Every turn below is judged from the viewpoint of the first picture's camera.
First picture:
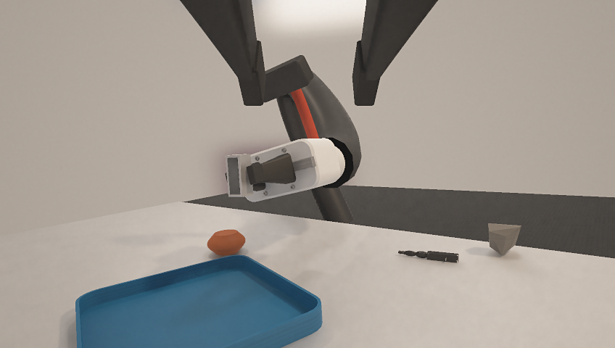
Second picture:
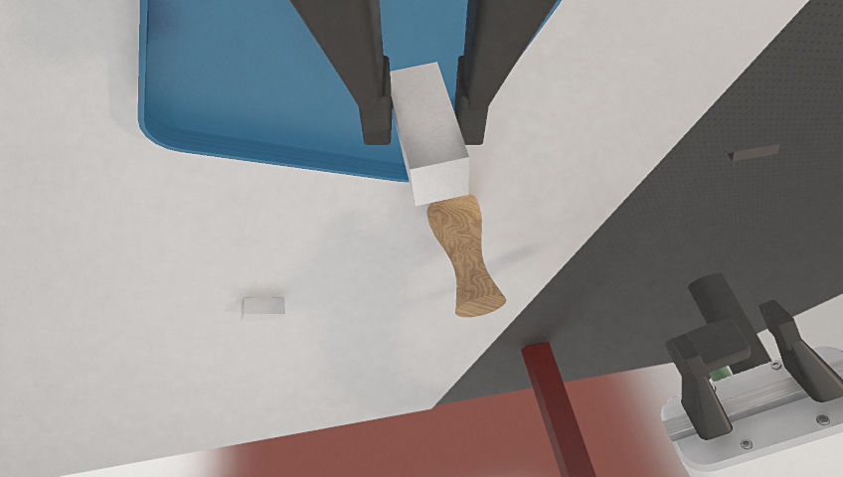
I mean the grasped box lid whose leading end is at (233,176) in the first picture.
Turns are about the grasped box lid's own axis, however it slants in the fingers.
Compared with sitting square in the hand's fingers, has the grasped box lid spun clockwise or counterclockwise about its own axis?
Clockwise

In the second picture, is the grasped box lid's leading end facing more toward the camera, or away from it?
Away

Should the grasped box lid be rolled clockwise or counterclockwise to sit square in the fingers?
Counterclockwise
